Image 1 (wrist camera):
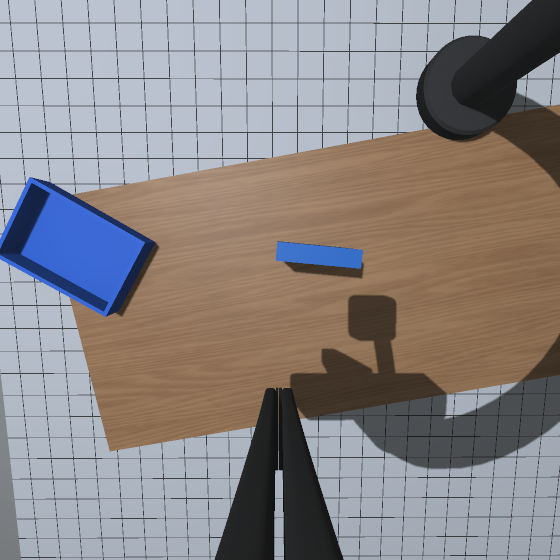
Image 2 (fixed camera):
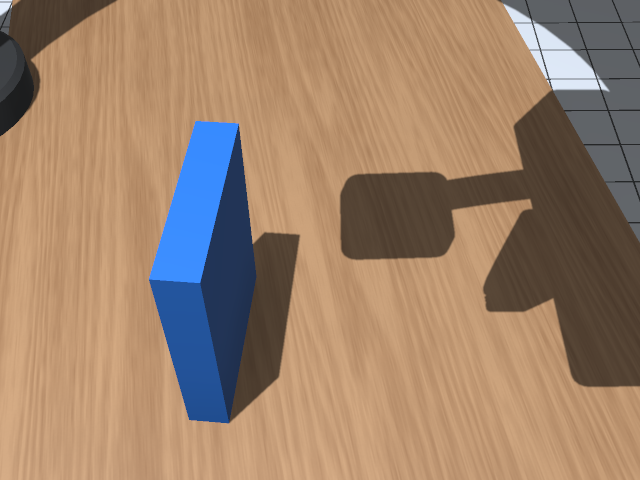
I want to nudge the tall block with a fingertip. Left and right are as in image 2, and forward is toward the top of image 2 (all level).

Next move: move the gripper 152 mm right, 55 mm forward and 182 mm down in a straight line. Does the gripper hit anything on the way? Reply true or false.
false
